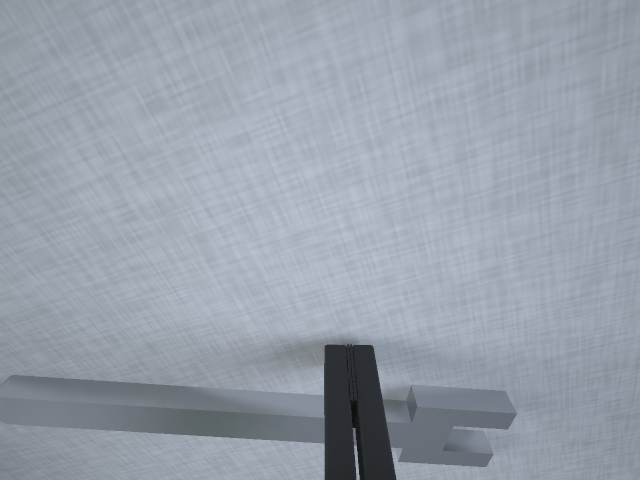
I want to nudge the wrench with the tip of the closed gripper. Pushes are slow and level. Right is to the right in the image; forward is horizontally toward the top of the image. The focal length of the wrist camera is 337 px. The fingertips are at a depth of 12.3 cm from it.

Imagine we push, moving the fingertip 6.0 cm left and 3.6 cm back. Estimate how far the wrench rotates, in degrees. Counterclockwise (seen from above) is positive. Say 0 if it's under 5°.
11
